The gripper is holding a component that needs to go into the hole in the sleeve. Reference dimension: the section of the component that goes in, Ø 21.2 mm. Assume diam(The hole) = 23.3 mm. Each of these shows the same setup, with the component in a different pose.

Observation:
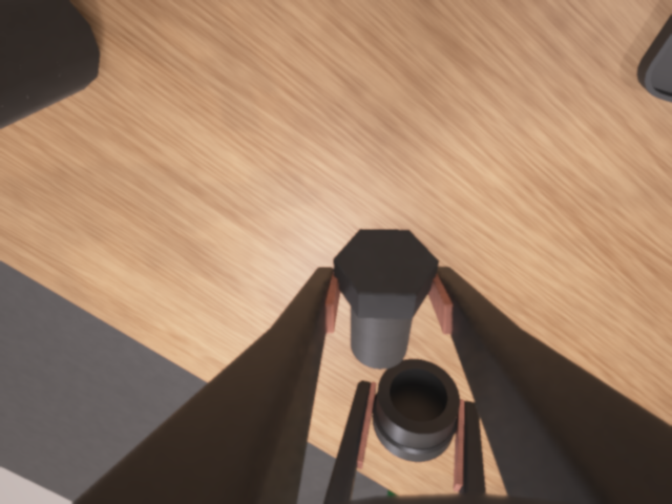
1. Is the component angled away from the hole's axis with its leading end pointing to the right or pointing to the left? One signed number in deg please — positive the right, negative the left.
0
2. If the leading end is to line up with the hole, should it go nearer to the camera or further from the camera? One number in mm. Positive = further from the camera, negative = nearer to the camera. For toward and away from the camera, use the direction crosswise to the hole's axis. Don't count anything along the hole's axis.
-0.9
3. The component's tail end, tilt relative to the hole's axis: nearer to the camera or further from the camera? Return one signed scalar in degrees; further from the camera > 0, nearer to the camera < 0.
-2
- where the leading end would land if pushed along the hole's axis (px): (375, 383)
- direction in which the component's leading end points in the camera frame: [0.03, 0.71, 0.71]

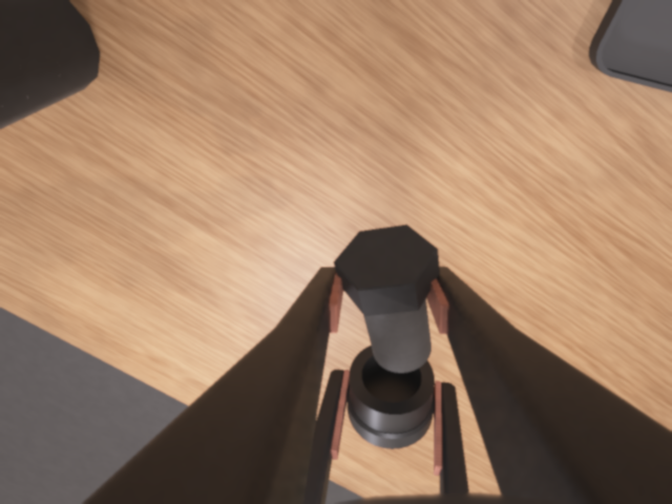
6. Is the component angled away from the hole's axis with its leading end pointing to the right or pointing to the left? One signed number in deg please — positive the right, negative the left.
9
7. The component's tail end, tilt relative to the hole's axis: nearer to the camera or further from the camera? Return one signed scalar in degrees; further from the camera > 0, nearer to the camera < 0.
-2
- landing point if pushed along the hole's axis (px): (399, 375)
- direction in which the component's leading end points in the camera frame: [0.21, 0.75, 0.62]

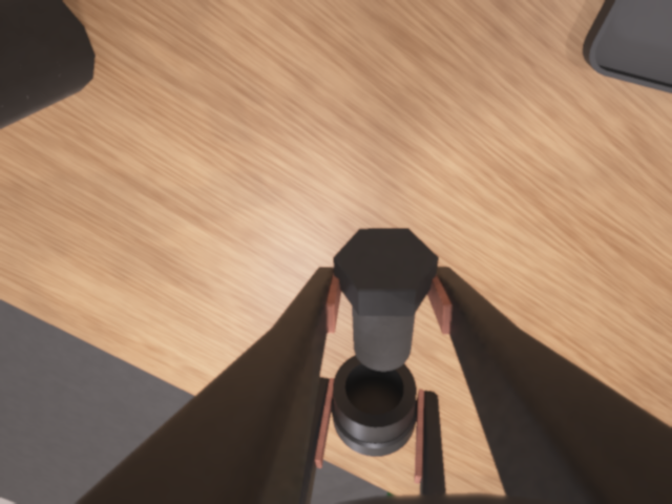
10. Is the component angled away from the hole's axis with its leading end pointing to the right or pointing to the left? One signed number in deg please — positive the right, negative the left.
0
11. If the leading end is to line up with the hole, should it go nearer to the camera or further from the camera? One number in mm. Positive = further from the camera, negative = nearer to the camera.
-4.0
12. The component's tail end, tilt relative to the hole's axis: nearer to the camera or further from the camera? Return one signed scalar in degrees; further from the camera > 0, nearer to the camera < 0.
0
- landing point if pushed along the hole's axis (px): (380, 377)
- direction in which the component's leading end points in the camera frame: [0.05, 0.73, 0.68]

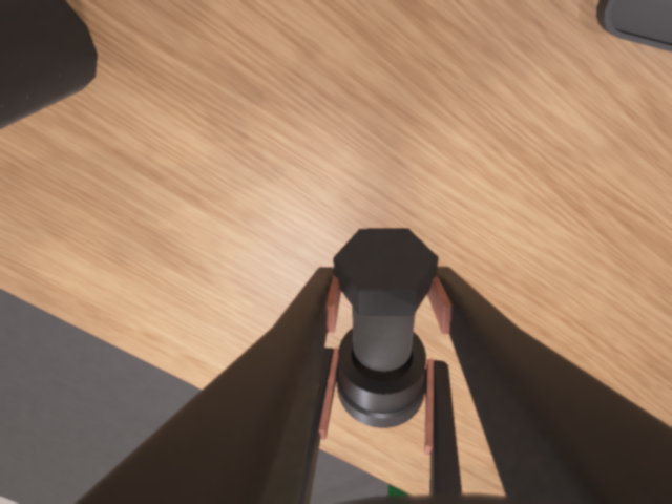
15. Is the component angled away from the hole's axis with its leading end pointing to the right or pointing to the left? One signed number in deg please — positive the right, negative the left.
0
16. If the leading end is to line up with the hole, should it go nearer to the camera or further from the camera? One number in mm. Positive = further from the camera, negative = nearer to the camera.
0.0
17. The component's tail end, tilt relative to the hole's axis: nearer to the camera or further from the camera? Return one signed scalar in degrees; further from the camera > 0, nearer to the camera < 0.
0
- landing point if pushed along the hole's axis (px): (381, 353)
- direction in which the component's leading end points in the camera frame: [0.05, 0.73, 0.68]

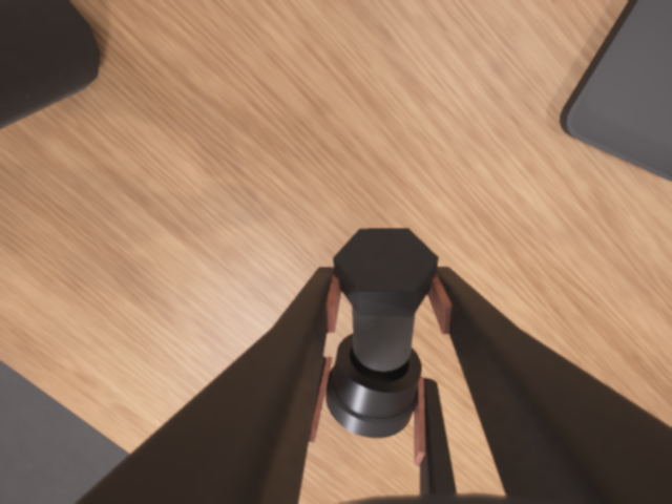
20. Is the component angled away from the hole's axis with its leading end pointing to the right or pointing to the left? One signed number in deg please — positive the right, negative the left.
7
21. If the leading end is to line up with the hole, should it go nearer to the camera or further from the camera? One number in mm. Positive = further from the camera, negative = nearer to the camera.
2.8
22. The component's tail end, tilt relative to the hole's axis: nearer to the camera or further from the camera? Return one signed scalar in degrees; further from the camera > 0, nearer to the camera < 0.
-15
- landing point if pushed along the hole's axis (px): (377, 363)
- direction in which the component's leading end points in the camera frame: [0.05, 0.73, 0.68]

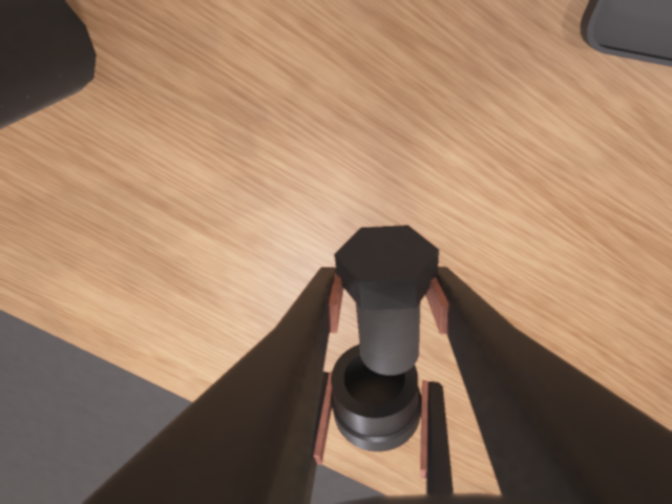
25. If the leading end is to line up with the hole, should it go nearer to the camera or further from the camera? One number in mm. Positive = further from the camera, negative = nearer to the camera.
-2.0
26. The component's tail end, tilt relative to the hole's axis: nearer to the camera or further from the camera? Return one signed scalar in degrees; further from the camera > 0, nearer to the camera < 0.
4
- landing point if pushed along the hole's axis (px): (390, 371)
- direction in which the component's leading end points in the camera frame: [0.10, 0.80, 0.60]

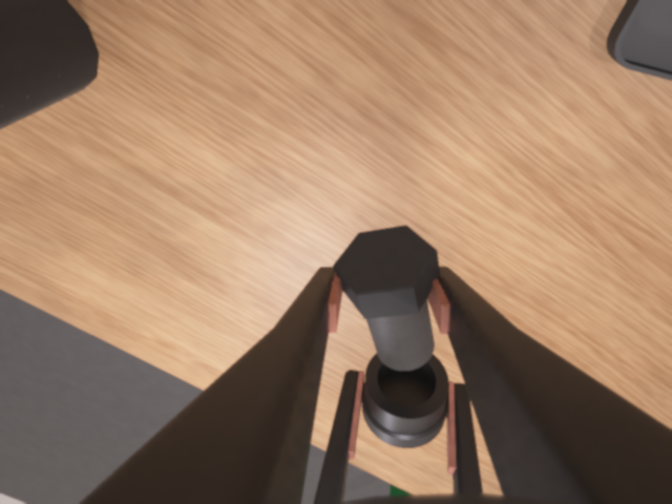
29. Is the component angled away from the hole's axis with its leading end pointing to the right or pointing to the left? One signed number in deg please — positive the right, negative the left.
11
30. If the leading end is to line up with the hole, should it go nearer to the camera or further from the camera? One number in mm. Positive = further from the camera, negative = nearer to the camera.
-0.5
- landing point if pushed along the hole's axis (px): (401, 376)
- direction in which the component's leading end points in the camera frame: [0.25, 0.72, 0.65]

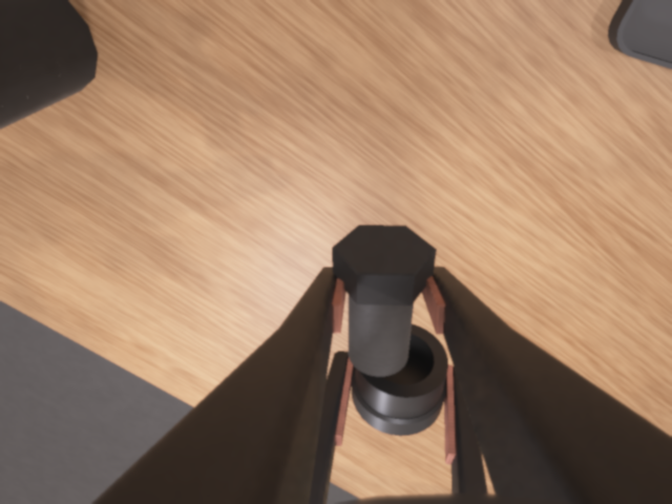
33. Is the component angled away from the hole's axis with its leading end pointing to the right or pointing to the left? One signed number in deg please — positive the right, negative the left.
1
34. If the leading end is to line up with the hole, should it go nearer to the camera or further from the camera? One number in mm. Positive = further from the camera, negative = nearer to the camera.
2.1
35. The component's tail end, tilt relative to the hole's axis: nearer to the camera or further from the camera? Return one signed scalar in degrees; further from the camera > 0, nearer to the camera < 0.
6
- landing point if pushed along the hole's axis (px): (377, 357)
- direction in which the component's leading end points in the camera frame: [0.01, 0.83, 0.55]
